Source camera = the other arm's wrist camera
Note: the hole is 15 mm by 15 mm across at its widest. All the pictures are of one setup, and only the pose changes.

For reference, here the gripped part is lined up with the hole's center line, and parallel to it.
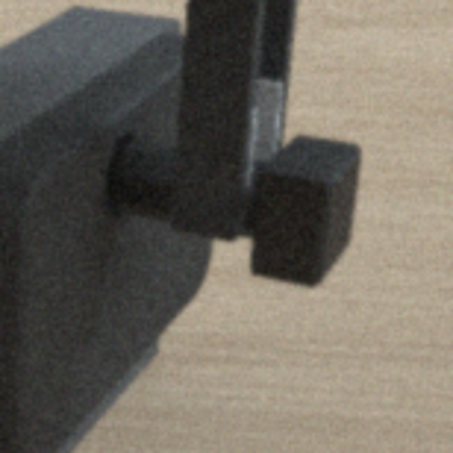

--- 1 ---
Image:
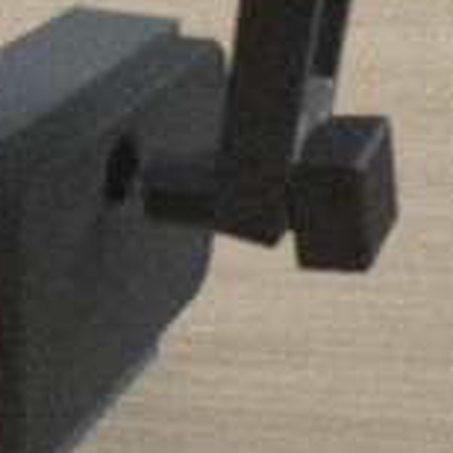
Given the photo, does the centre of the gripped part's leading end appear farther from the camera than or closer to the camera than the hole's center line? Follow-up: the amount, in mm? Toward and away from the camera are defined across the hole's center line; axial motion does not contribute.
closer, 2.3 mm
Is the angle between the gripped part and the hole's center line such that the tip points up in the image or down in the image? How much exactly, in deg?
down, 9°

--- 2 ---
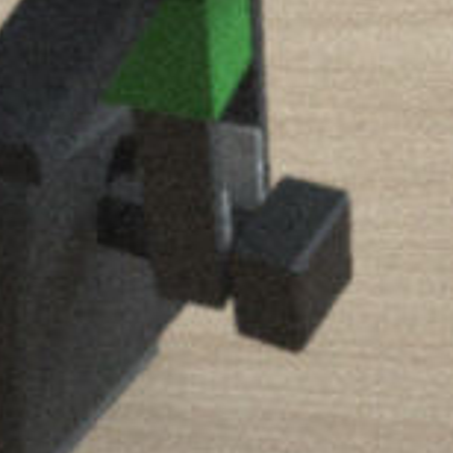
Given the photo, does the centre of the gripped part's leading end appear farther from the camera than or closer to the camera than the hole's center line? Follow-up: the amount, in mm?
closer, 11.5 mm
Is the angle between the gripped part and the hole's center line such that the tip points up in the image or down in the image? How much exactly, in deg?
up, 4°

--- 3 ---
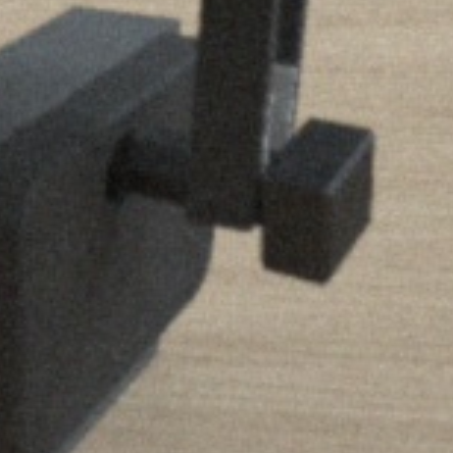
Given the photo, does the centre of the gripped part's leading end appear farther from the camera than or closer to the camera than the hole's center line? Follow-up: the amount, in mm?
farther, 0.1 mm
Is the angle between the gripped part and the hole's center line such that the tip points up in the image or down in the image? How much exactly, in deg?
up, 2°

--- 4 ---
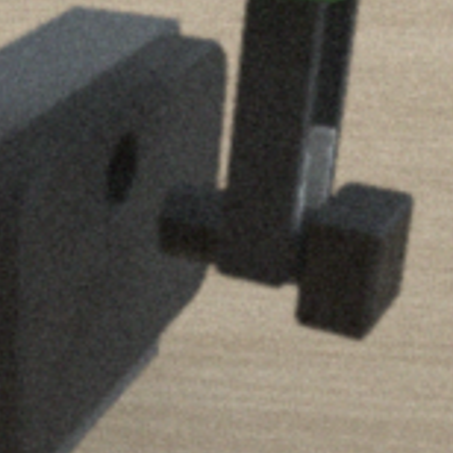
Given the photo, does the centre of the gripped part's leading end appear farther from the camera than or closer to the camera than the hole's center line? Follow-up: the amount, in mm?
farther, 0.9 mm
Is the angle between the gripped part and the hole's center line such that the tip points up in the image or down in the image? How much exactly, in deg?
up, 1°
